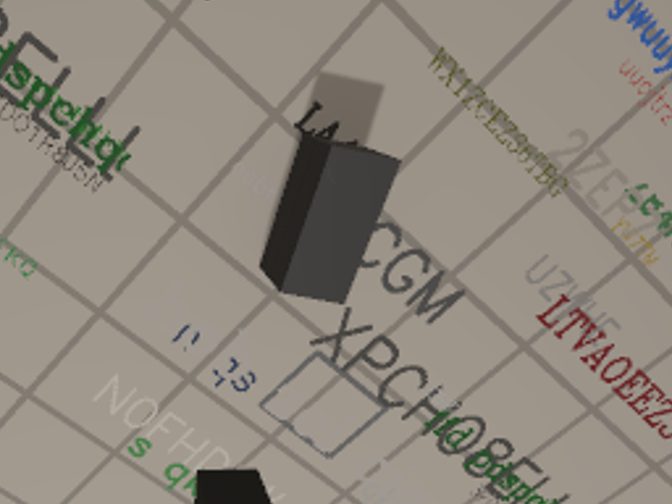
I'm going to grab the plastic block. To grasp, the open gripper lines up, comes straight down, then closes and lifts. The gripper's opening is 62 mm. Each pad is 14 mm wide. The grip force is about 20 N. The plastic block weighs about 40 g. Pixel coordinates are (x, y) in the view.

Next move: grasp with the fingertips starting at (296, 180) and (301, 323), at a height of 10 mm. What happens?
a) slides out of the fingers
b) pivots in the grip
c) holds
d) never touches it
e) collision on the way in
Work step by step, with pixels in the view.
Way in: a finger hits the plastic block at (315, 191).
Answer: e
